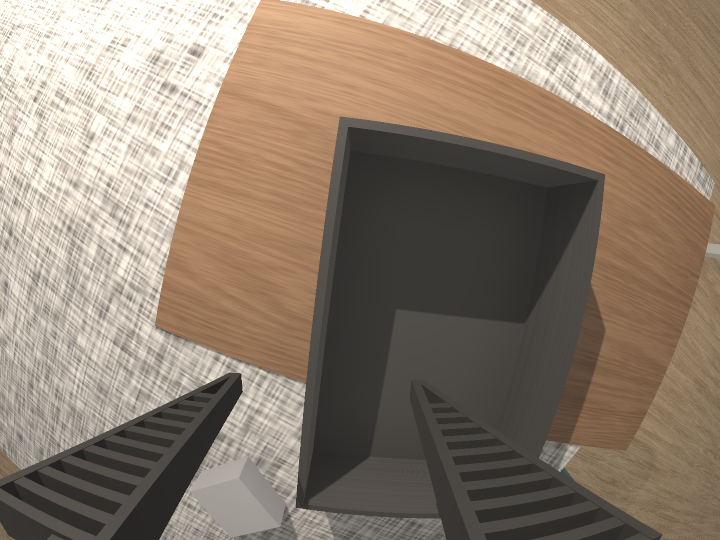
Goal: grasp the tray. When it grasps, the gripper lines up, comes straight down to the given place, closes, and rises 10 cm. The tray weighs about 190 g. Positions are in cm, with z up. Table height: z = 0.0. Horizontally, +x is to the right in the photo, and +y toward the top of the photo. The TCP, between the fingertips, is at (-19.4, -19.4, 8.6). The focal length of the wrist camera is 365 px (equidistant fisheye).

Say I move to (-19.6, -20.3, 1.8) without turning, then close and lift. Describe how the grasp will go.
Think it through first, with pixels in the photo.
Open fingertips: (276, 343) and (389, 346)
Their height above the table: 1.8 cm
Way in: clear.
The fingers overlap it by 3.8 cm from their tips.
Width at the pads: 0.5 cm
Once gripped, the pads press on it head-on.
Weight: about 190 g
Center of mass: (436, 337), 6.3 cm horizontally from the middle of where it's gripped
The pads can hold that.
Answer: It's held firmly, and lifts cleanly.
